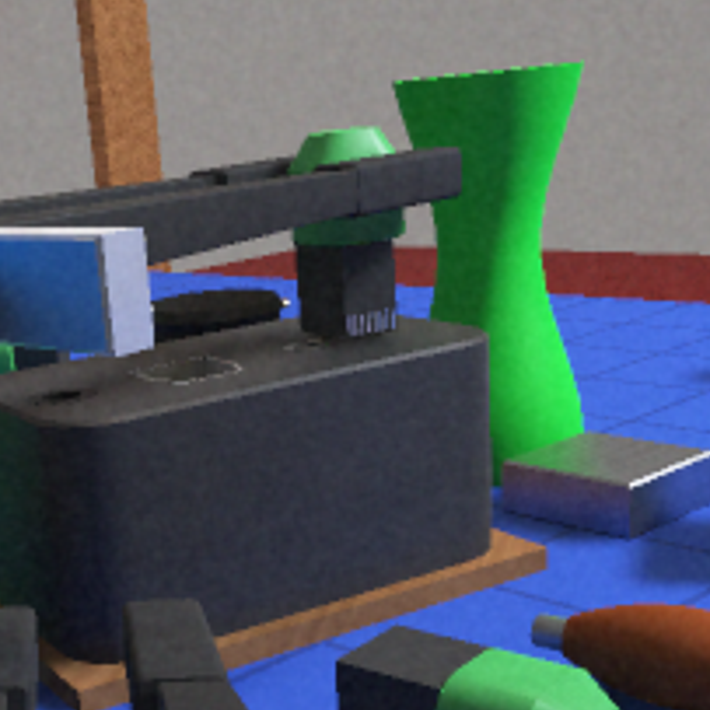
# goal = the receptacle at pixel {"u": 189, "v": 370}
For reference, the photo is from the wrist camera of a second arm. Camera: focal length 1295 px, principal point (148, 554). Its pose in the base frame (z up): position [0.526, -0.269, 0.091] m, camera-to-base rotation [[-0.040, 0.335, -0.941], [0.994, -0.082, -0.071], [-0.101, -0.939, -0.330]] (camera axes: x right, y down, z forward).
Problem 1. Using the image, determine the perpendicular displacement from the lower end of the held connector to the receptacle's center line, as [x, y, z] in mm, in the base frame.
[16.4, -30.4, 0.0]
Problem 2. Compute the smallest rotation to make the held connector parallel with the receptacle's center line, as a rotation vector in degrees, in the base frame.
[0, 0, 0]
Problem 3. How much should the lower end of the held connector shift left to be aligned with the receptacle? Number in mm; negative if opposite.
29.7
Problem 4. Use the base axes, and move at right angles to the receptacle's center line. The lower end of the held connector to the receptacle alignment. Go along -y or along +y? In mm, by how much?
30.4 mm -y
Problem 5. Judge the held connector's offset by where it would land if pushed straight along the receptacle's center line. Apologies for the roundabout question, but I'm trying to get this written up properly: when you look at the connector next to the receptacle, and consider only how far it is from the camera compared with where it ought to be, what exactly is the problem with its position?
It's too far from the camera
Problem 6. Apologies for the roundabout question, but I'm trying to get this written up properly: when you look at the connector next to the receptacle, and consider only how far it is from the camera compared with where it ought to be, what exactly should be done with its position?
Move it closer to the camera
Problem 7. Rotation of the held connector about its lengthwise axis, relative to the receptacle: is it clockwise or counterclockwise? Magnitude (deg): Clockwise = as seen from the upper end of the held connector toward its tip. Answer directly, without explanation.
8 degrees clockwise
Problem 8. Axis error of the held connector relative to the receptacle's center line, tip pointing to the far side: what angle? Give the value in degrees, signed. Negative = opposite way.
0
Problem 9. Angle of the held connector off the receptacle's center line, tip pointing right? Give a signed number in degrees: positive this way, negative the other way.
0
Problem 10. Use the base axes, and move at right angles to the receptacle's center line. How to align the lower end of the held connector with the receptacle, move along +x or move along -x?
+x
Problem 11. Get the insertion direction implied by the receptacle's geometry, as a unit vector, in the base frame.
[0.00, 0.00, -1.00]
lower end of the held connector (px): (353, 329)
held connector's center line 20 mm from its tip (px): (347, 219)
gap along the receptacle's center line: 1.5 mm
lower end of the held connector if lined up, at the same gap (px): (188, 362)
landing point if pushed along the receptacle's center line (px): (353, 337)
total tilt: 0 degrees
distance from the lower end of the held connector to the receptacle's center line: 34.5 mm
